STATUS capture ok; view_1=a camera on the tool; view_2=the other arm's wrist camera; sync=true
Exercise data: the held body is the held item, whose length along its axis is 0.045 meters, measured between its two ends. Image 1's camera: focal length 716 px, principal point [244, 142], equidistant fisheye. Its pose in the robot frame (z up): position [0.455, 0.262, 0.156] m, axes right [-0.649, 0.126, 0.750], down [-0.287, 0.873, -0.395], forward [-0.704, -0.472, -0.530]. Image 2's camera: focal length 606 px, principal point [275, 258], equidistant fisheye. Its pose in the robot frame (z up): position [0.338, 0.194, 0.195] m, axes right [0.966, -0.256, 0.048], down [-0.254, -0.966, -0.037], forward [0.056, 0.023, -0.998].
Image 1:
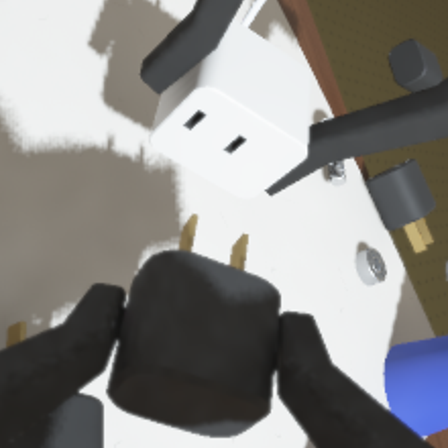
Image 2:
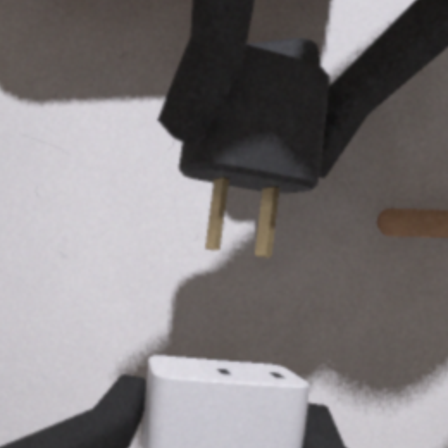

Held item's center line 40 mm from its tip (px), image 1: [190, 385]
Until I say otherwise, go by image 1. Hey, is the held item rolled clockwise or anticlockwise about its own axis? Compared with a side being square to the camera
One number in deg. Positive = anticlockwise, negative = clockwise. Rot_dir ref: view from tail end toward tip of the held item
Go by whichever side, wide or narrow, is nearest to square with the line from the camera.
-18.3
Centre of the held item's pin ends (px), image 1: [215, 230]
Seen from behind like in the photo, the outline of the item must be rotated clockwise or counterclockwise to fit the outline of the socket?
clockwise
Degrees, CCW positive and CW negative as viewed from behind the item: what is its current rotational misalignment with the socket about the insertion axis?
11.4°
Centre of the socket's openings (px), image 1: [215, 132]
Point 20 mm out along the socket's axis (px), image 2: [259, 287]
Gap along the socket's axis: 27.3 mm
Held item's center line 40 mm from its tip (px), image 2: [259, 86]
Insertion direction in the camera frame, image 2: [-0.11, 0.99, -0.03]
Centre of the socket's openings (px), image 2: [250, 373]
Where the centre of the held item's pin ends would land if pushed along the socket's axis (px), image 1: [229, 146]
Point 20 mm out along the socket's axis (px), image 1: [203, 192]
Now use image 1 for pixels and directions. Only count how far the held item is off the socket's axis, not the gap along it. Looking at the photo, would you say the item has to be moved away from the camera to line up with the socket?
No
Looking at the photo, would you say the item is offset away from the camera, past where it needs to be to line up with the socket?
Yes
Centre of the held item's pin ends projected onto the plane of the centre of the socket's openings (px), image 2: [225, 370]
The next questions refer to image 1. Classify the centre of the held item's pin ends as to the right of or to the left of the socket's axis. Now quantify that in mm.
Right, 4.3 mm
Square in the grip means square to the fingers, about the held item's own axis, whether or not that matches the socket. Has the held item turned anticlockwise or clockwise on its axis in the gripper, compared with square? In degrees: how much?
Clockwise, 18.8 deg
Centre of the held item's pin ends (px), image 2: [238, 253]
